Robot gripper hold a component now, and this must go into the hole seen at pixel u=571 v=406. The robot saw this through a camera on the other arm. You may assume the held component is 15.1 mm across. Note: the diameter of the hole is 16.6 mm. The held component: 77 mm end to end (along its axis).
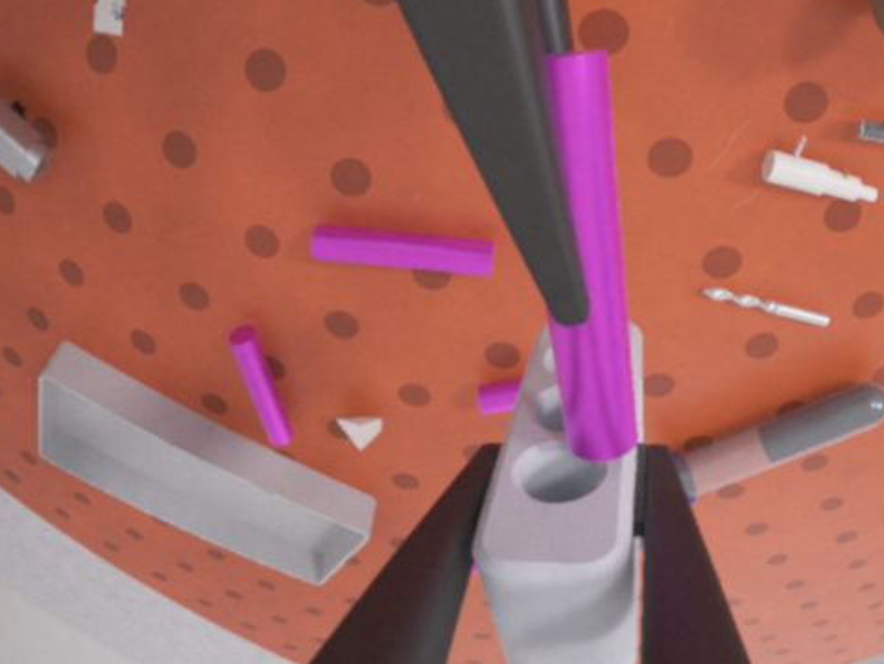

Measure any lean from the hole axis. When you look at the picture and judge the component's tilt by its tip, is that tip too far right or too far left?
The tip is too far right.
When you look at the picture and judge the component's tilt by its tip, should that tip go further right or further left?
The tip should go further left.
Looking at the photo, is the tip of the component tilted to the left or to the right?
To the right.
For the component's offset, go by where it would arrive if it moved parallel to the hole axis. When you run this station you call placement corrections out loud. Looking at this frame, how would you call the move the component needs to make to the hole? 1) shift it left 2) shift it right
1
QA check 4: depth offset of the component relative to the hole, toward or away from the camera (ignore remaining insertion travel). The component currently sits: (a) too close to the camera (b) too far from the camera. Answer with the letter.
a
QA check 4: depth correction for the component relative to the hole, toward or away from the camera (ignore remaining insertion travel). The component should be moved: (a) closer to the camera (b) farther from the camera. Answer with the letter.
b
